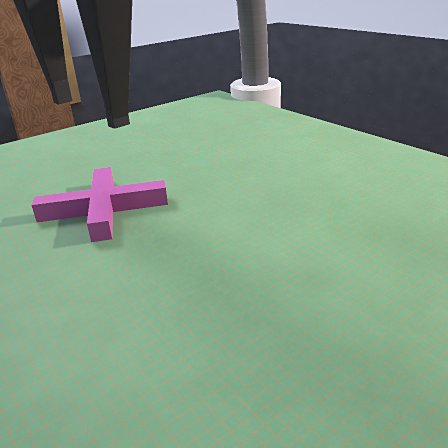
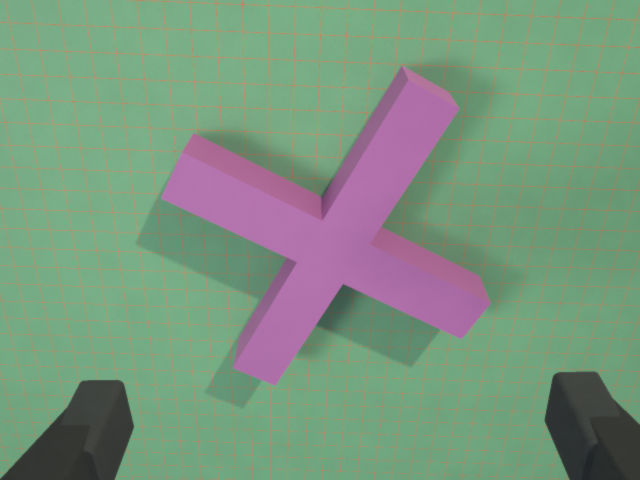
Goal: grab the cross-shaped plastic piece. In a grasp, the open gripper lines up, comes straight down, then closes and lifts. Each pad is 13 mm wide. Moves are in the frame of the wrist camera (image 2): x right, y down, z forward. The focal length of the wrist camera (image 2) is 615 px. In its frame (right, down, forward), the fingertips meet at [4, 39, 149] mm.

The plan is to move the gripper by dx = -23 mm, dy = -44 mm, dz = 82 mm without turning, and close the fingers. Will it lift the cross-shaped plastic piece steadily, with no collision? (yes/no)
yes
